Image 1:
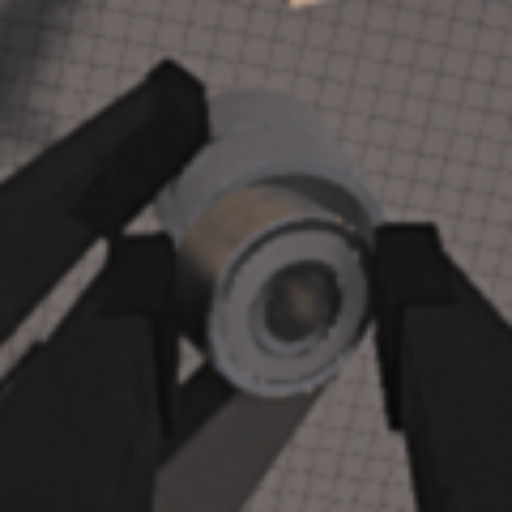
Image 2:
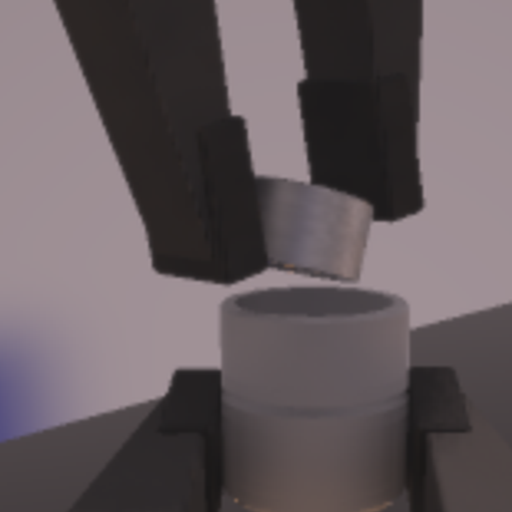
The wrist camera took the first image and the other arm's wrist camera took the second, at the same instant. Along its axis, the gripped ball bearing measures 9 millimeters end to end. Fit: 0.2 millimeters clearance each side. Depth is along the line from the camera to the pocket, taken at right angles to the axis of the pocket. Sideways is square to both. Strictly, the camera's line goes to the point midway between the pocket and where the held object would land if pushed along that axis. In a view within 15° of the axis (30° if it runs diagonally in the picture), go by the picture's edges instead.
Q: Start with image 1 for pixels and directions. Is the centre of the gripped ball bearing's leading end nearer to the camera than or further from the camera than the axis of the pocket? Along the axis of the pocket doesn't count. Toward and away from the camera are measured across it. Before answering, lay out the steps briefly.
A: Image 1: leading end at [252, 274], pocket at [288, 260]
Image 2: leading end at [280, 266], pocket at [314, 301]
Let g be the gap along the axis, d the offset away from image 1's camera, and s the offset to the right in image 1
s ≈ -3.9 mm
In image 1 it looks -0.4 mm out along the axis: 0.45 g + 0.89 d + 0.02 s = -0.4
In image 2 it looks 4.0 mm out along the axis: 0.98 g - 0.08 d + 0.16 s = 4.0
Solving: g = 4.5 mm, d = -2.6 mm
Final answer: nearer
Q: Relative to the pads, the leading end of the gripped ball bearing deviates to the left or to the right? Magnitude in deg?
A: left, 28°
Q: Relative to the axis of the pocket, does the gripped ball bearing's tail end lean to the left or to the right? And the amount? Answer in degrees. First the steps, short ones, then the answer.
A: Leading end at [252, 274]
10 mm back along its center line: [302, 312]
If it were straight, that would be at [272, 319]
The difference has a component of 29.5 px to the right
At about 10.74 px/mm, that's 29.5 / 10.74 = 2.7 mm
Its tail end leans asin(2.7 / 10) = 16° that way, so its leading end points to the left
Final answer: right, 16°
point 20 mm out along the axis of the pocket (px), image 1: [334, 349]
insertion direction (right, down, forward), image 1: [-0.20, -0.42, 0.88]
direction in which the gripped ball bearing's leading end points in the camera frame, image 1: [-0.47, -0.36, 0.80]
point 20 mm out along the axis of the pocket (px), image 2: [315, 131]
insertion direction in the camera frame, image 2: [0.00, 0.96, 0.28]
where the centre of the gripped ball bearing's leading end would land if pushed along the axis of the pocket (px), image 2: [280, 304]
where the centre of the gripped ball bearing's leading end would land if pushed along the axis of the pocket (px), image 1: [243, 256]
